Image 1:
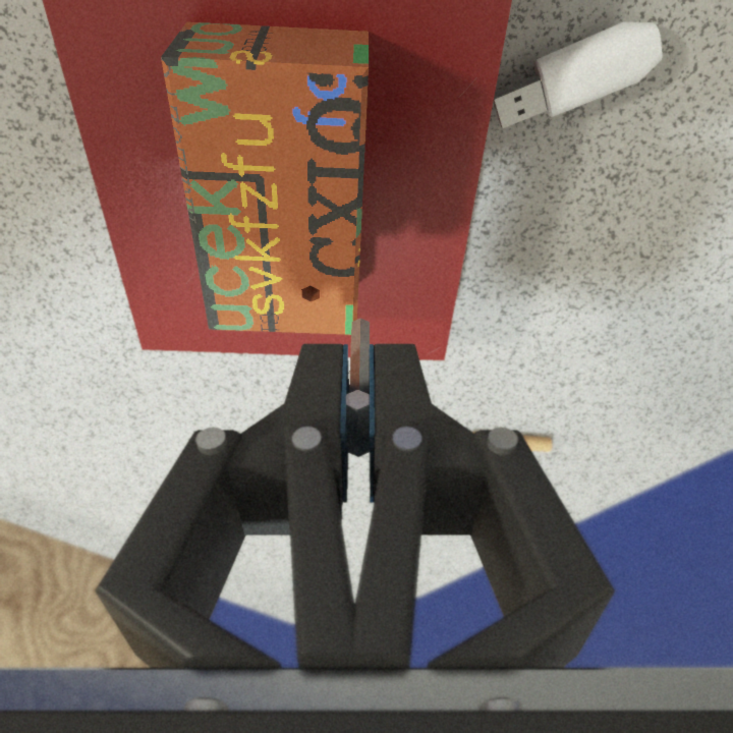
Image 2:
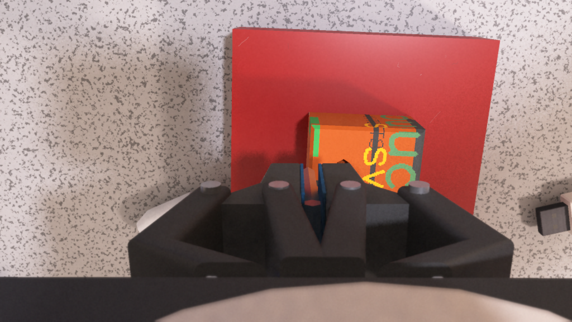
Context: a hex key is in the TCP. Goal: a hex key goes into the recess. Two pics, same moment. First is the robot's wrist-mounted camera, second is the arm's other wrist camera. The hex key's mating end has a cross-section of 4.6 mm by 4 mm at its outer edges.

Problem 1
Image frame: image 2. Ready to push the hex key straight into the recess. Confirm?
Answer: No. Turn the hex key 2.6 deg clockwise, as seen from its tail end. Shift the hex key 1.2 cm right and 0.3 cm farther from the camera. Then slide it straight in.

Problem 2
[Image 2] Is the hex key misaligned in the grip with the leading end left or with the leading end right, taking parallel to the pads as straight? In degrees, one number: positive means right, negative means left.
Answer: -0.4
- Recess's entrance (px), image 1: (310, 293)
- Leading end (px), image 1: (360, 325)
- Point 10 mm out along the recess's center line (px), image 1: (307, 320)
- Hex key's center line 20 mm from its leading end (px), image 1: (359, 390)
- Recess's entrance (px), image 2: (343, 166)
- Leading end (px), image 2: (307, 173)
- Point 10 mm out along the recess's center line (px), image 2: (346, 175)
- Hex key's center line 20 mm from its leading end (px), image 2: (310, 194)
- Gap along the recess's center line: 1.1 cm
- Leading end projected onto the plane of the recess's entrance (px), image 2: (306, 164)
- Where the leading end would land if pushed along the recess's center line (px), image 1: (361, 296)
